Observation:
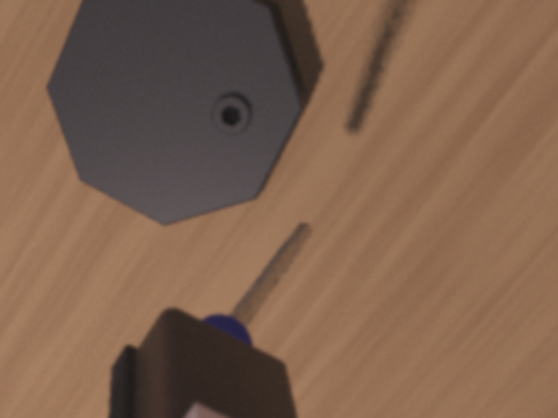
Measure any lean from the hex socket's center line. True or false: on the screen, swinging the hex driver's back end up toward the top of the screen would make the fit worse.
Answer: False

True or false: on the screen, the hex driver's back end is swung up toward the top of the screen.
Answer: False

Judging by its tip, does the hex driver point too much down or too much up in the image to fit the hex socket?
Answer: up

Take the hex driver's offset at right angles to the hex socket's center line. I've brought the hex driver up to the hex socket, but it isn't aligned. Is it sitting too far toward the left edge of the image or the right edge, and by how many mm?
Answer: The right edge, 19.5 mm

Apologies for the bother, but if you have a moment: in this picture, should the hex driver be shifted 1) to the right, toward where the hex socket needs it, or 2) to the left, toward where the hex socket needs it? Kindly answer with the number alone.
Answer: 2

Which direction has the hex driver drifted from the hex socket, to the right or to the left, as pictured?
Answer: It has drifted to the right.

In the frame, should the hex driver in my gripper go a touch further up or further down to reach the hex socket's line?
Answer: up

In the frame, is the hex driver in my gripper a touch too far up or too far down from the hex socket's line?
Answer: down

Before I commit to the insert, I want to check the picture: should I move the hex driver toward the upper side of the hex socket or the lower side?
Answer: Move it toward the upper side in the picture.

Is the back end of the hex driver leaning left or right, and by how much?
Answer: Left, 5°

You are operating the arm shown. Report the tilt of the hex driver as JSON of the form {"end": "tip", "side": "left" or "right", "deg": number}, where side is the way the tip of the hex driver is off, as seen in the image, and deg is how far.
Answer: {"end": "tip", "side": "right", "deg": 5}

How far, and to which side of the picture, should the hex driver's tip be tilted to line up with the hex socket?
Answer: 5° to the left
